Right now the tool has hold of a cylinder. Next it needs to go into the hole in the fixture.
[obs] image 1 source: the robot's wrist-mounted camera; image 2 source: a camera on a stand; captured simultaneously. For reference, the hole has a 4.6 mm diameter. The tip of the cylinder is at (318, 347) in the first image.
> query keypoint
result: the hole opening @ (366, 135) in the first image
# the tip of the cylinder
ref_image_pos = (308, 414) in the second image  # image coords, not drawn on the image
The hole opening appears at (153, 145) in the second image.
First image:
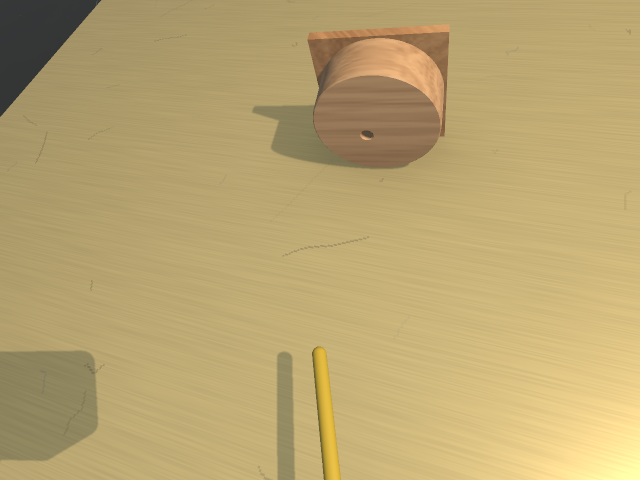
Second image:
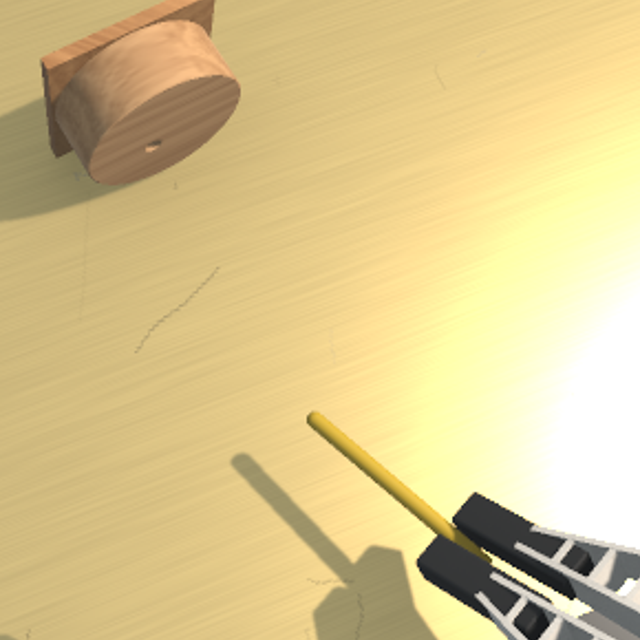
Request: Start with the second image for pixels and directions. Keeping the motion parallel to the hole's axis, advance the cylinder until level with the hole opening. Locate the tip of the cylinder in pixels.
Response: (143, 148)
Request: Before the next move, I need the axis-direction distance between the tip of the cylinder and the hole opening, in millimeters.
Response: 87
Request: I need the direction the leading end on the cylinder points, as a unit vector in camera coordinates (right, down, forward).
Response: [-0.73, -0.60, 0.34]
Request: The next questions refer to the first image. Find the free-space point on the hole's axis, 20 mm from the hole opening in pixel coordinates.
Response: (359, 175)
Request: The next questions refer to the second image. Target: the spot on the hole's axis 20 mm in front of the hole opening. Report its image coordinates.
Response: (189, 202)
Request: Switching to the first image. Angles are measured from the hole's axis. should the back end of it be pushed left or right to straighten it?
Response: left
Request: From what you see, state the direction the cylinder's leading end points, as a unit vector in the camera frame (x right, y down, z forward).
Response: [-0.10, -0.78, 0.62]
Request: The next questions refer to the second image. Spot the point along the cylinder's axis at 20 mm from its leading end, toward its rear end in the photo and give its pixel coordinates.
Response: (369, 466)
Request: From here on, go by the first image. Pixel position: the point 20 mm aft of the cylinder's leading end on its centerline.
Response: (325, 414)
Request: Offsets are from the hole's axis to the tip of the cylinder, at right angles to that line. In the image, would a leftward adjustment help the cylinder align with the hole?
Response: No
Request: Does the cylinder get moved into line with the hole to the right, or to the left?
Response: right
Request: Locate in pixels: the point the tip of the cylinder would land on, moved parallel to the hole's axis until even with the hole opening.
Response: (358, 133)
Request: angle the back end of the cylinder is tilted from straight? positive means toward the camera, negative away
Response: +9°
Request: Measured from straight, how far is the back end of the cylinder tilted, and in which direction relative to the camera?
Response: 9°, toward the camera
